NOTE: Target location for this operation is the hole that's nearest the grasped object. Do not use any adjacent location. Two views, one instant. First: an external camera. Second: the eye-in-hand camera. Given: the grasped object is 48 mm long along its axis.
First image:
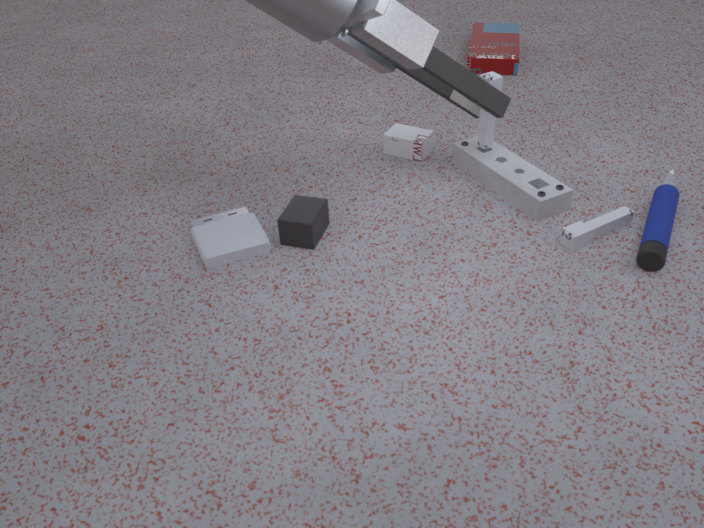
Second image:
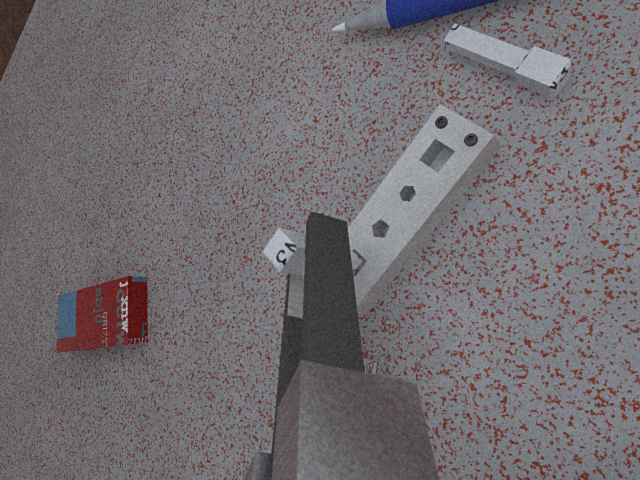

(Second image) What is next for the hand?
It's lined up and straight, so guide it straight in.
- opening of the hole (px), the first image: (484, 148)
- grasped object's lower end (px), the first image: (484, 145)
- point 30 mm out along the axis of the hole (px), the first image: (488, 105)
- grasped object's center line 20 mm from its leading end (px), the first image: (487, 117)
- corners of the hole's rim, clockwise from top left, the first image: (475, 147), (485, 144), (493, 149), (483, 152)
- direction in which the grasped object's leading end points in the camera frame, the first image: [0.04, 0.80, 0.60]
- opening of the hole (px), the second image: (354, 262)
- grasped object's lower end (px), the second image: (351, 261)
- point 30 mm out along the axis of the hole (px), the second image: (313, 255)
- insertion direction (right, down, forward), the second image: [0.56, 0.12, 0.82]
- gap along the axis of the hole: 0.23 cm
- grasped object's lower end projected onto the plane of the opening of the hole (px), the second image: (354, 262)
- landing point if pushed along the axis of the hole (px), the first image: (484, 148)
